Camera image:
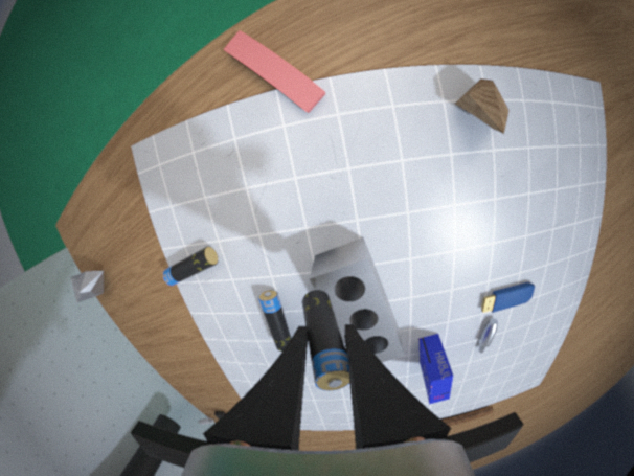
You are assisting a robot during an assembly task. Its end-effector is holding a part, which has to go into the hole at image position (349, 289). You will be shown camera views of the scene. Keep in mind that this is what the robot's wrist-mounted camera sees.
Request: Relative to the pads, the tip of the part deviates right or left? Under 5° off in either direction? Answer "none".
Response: Left

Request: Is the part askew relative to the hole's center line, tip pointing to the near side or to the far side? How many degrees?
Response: 0°

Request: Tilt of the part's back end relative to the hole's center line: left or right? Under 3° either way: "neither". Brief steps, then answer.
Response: Tip at [315, 300]
50 mm back along its center line: [334, 381]
If it were straight, that would be at [300, 380]
The difference has a component of 34.3 px right
At about 2.81 px/mm, that's 34.3 / 2.81 = 12.2 mm
Its back end leans asin(12.2 / 50) = 14° that way, so its tip points left
Final answer: Right

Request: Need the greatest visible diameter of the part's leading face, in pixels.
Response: 28 px

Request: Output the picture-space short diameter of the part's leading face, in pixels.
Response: 22 px

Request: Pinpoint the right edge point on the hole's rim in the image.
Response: [365, 290]

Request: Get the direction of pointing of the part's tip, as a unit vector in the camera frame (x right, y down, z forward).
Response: [-0.10, -0.34, 0.93]

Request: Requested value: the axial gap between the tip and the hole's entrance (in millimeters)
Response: 11.6 mm

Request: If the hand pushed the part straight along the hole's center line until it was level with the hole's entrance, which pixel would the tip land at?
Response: [318, 288]

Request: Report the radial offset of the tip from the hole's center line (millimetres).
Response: 17.3 mm

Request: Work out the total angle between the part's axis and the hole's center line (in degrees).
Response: 14°
